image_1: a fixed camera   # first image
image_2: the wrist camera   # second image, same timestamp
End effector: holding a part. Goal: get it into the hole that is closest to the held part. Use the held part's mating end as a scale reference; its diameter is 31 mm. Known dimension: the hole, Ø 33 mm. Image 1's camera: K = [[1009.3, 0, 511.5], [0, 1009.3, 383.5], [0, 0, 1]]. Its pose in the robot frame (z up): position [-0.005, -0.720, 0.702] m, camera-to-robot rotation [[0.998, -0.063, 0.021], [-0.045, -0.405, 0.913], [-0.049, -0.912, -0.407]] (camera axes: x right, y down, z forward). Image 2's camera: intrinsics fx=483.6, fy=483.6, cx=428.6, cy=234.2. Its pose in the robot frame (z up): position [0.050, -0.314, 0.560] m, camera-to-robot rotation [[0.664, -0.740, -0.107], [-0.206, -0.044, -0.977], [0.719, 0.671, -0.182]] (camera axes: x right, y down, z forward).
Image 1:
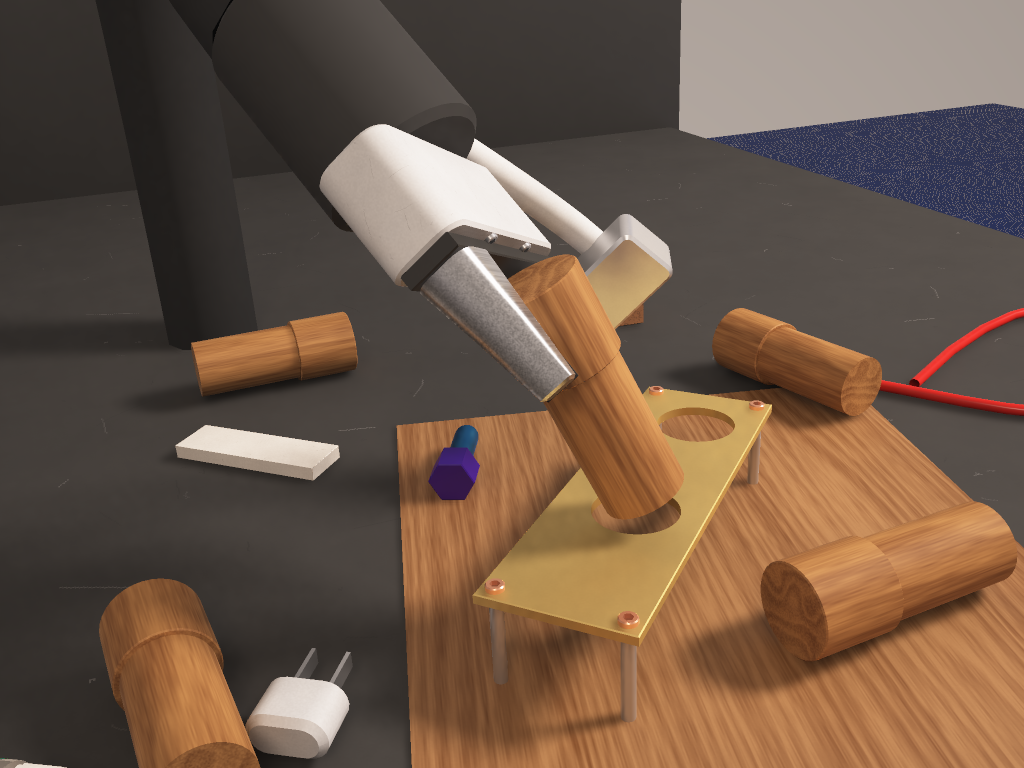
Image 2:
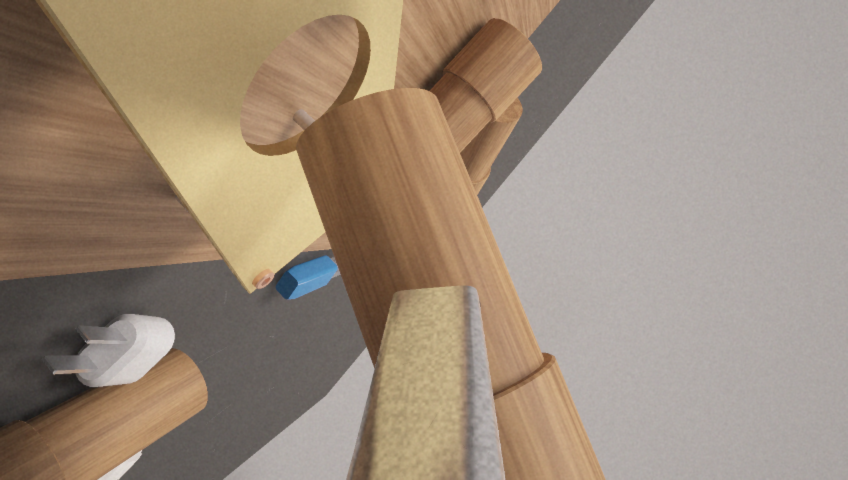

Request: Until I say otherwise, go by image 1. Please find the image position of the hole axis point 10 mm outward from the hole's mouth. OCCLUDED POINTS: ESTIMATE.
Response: (635, 486)

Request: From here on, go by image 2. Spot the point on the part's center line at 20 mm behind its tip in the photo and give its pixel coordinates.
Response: (403, 218)

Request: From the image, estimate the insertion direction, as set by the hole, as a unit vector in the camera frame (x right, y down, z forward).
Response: [-0.72, -0.67, 0.18]

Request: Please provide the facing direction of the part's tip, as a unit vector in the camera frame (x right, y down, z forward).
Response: [-0.36, -0.92, 0.14]

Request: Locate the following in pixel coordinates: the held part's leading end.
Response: (369, 129)

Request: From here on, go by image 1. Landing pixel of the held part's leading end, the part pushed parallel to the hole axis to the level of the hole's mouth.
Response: (643, 519)

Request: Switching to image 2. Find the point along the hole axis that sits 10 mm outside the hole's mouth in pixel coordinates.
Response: (345, 122)

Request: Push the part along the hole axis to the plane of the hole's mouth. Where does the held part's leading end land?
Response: (330, 94)

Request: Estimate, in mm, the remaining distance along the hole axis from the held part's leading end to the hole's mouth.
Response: 11.9 mm

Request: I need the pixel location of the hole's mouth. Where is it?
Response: (310, 91)

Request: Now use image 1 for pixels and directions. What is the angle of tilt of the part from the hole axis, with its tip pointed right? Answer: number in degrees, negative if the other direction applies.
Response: 25

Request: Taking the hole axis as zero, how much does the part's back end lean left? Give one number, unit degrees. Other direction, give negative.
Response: 25

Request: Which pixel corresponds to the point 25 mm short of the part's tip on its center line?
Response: (613, 435)

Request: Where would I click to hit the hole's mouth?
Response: (635, 509)

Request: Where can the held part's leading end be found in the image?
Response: (644, 490)

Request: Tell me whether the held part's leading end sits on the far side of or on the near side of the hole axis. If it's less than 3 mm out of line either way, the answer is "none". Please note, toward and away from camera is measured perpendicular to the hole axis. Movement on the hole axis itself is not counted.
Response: near side

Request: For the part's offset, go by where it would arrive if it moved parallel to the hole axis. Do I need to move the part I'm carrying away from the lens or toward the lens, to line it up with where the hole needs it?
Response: I need to move it away from the lens.
